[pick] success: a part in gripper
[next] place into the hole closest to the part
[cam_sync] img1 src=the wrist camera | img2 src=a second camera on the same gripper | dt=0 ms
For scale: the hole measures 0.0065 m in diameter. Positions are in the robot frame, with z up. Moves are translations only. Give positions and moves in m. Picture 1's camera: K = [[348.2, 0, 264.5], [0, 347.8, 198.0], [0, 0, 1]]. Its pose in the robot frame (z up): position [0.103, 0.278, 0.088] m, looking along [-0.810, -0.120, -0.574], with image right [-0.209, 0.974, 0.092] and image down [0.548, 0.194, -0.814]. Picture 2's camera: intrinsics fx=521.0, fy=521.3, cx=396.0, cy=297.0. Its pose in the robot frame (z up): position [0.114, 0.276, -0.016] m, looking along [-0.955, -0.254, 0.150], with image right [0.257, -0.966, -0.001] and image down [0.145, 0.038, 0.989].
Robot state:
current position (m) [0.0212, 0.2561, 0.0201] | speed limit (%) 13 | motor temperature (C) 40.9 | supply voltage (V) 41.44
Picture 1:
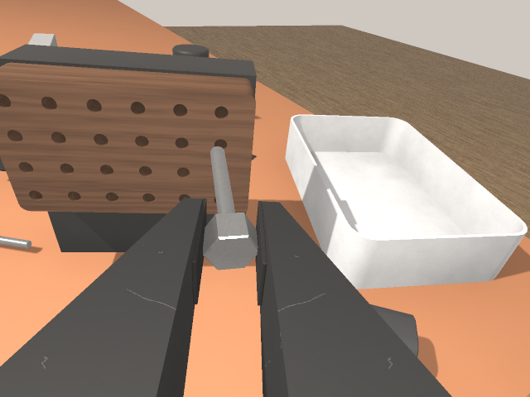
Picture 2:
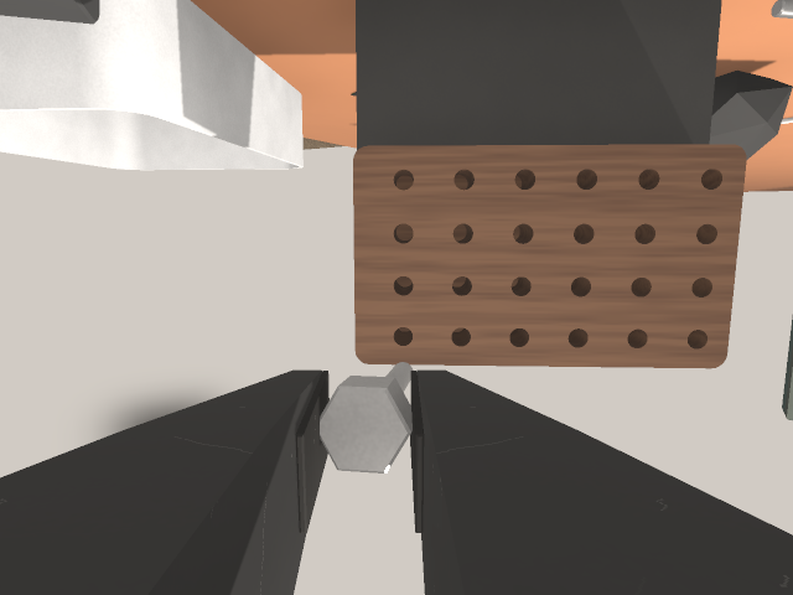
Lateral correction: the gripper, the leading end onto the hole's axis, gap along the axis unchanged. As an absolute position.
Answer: [0.0209, 0.2571, 0.0199]

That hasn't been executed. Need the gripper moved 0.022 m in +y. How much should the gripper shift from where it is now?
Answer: [0.0000, 0.0220, 0.0000]
